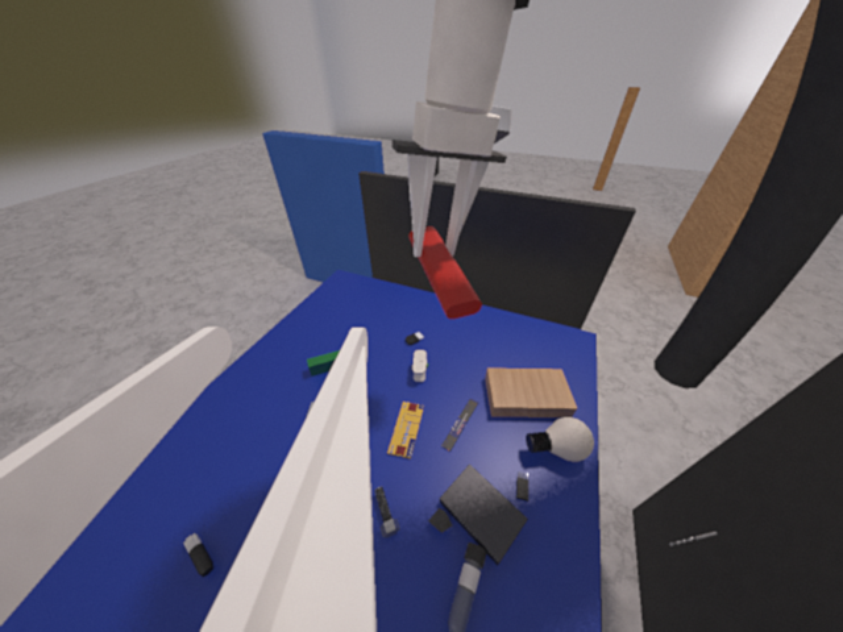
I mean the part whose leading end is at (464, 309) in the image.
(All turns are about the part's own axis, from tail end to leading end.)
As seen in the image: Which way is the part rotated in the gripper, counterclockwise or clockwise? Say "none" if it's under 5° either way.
Counterclockwise
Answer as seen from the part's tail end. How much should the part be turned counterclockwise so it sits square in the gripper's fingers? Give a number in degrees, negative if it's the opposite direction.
13.1
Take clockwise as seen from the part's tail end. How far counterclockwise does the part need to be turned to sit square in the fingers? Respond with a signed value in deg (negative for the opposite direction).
13.1
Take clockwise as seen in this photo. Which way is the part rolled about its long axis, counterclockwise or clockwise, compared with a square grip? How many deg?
Counterclockwise, 13.1°
